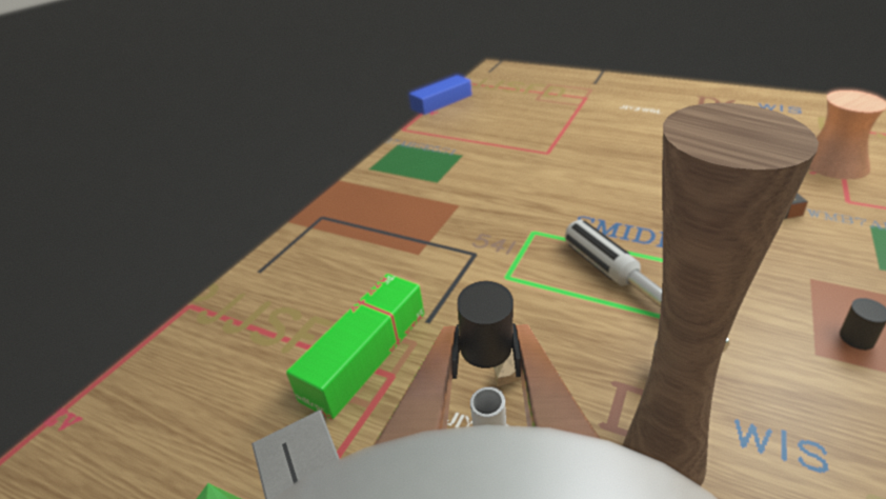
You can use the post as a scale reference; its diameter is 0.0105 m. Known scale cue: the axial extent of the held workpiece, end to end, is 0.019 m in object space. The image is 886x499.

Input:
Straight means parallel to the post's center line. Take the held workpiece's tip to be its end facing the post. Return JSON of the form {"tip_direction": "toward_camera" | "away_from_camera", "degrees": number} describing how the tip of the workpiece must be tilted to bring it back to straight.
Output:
{"tip_direction": "toward_camera", "degrees": 4}
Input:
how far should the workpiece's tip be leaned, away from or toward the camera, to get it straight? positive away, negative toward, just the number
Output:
-4°
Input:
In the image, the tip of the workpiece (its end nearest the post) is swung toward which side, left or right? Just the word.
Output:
left
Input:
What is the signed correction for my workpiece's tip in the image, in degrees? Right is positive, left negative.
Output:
3°
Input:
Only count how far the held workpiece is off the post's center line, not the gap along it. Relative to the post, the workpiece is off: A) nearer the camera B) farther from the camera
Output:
B
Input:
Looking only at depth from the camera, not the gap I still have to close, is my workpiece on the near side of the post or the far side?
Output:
It's on the far side.
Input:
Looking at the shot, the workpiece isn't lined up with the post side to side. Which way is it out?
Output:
Right
